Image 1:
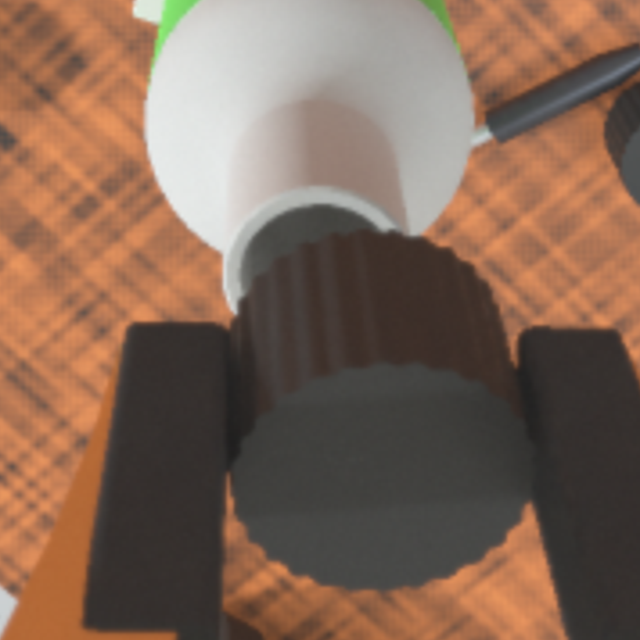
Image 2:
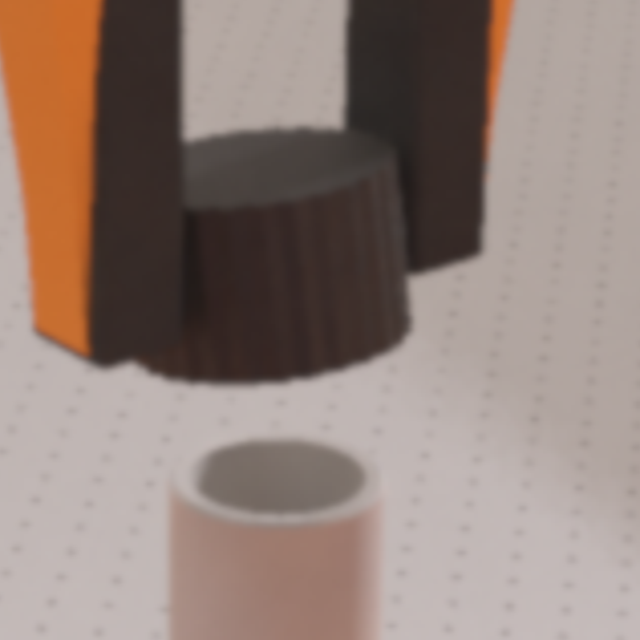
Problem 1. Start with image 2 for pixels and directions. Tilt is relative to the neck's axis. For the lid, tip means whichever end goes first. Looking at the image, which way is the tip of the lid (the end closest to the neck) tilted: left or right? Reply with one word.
right
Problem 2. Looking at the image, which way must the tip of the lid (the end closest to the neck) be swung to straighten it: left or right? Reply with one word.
left
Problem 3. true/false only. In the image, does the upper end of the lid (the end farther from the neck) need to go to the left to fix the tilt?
false
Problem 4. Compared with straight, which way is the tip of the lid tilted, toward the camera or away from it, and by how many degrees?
Toward the camera, 5°
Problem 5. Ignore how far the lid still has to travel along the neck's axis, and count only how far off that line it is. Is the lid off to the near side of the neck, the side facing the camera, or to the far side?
near
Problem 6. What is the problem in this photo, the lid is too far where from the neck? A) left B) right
A
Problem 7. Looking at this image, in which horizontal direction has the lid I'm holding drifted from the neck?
To the left.
